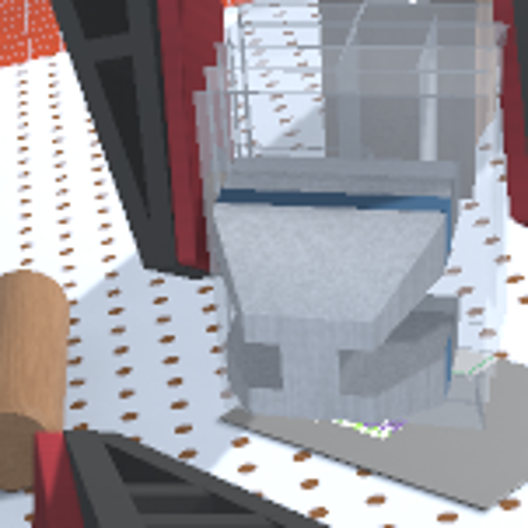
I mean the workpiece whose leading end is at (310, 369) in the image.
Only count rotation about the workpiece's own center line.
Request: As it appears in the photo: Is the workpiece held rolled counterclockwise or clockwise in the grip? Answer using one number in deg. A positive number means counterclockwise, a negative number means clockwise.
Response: -10.6
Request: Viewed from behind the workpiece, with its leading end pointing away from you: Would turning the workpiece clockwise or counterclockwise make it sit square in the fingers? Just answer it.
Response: clockwise
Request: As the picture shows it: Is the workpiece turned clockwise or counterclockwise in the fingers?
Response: clockwise
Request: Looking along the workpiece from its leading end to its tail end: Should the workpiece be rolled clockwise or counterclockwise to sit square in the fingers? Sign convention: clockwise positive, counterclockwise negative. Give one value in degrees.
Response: -10.6
